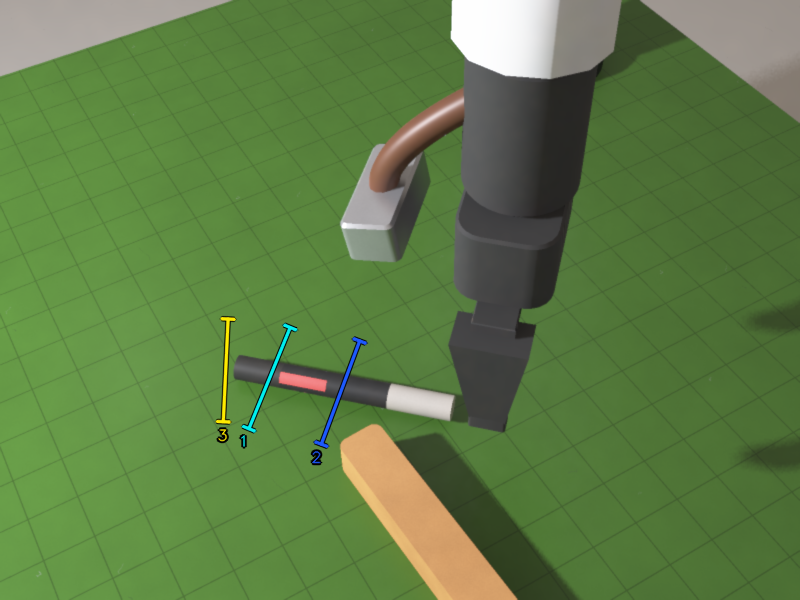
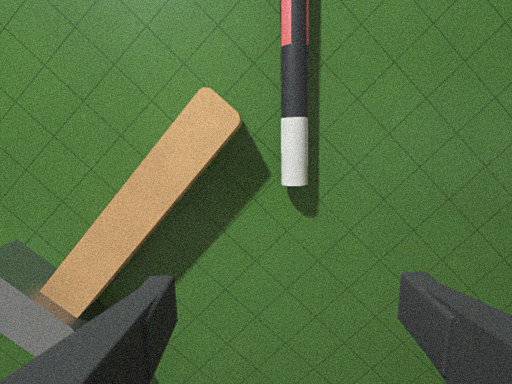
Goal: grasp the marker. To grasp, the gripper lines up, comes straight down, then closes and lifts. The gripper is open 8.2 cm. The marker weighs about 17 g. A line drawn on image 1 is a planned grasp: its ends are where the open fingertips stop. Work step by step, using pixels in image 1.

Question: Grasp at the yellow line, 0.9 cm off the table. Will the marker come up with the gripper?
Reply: Open fingertips: (228, 319) and (223, 421)
Way in: clear.
The fingers overlap it by 0.8 cm from their tips.
They meet a corner or a slope.
That's too steep for friction to hold.
Answer: No
